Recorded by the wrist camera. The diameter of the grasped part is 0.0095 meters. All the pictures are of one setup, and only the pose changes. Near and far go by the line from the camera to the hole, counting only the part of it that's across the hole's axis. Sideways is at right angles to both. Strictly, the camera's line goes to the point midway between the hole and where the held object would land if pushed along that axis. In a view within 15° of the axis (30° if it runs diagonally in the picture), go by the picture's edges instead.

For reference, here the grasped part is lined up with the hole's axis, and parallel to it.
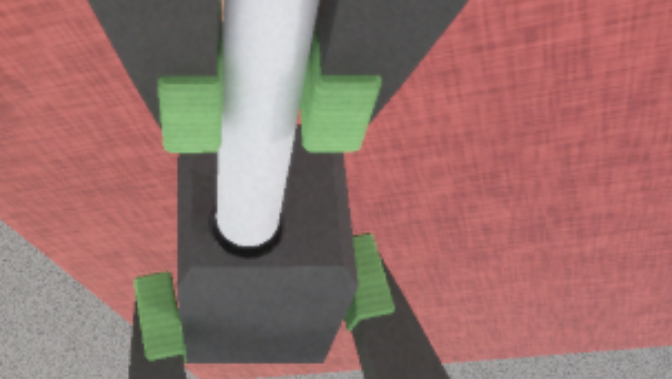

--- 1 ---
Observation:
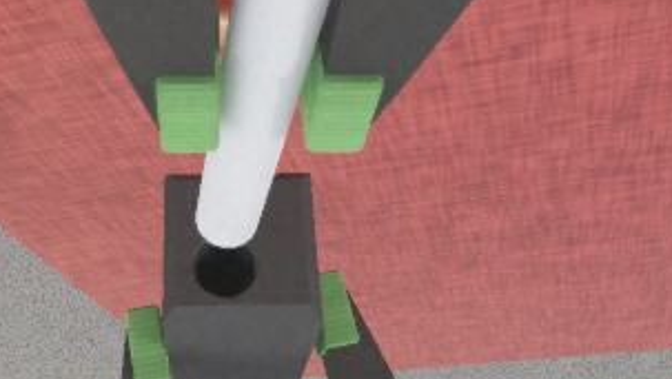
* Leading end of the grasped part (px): (226, 218)
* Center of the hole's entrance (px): (224, 265)
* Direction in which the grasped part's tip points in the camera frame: [-0.06, 0.54, 0.84]

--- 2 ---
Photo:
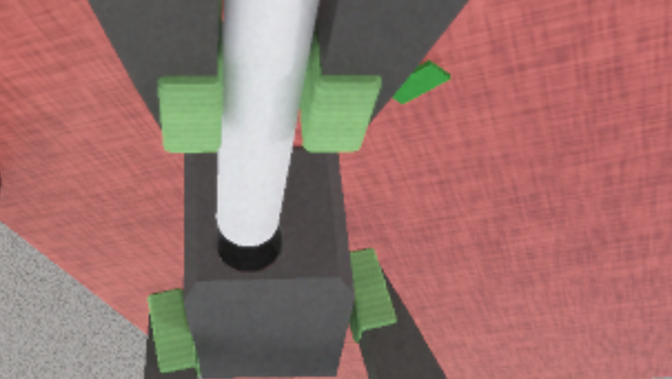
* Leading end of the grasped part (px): (247, 217)
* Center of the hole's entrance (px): (248, 239)
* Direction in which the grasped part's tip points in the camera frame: [0.02, 0.54, 0.84]

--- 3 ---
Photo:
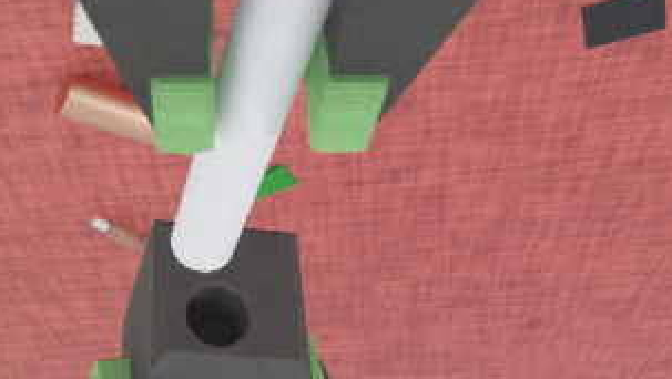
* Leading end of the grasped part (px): (202, 242)
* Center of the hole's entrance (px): (217, 314)
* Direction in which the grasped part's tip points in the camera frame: [-0.15, 0.64, 0.75]

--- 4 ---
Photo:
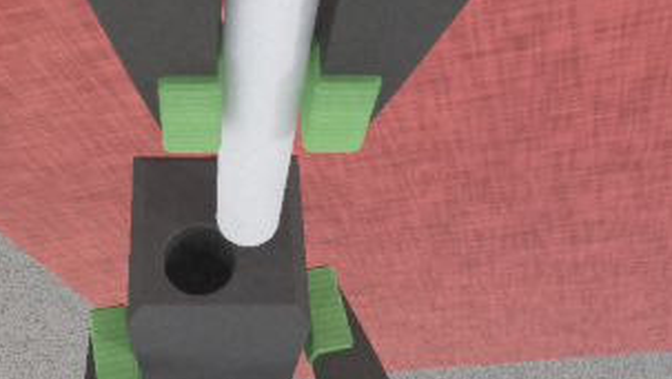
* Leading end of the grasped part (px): (247, 217)
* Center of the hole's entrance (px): (198, 258)
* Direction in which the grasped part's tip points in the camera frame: [0.02, 0.54, 0.84]

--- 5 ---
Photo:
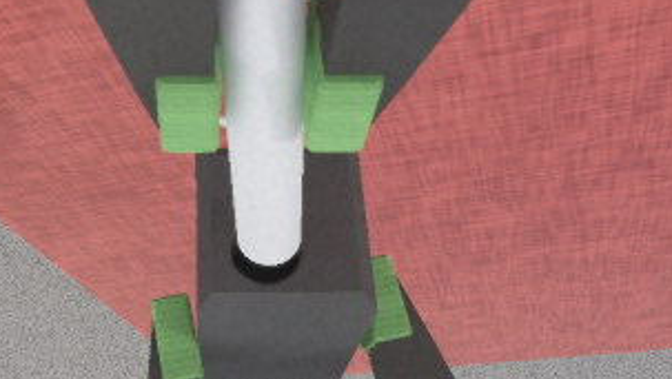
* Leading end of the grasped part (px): (268, 236)
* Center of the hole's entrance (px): (265, 247)
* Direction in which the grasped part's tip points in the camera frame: [0.09, 0.61, 0.78]

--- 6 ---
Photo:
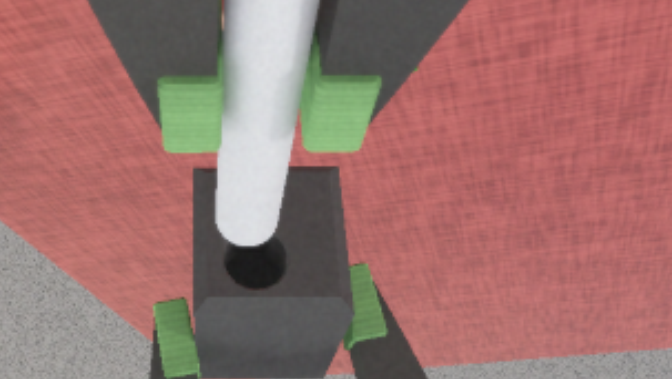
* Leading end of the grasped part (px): (246, 217)
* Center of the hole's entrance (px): (255, 257)
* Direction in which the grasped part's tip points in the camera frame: [0.02, 0.54, 0.84]

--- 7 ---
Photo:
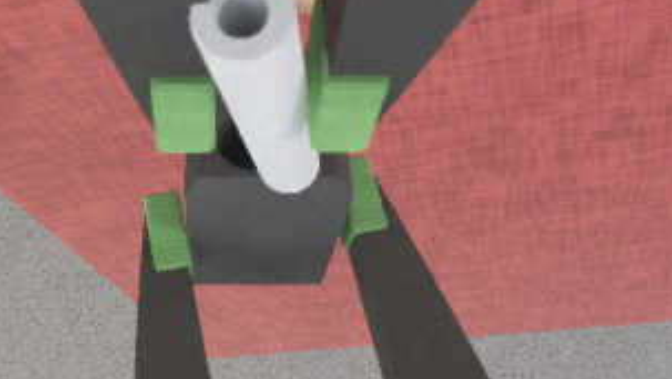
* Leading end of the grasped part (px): (288, 163)
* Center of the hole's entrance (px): (249, 138)
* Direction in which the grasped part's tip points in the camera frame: [0.18, 0.29, 0.94]
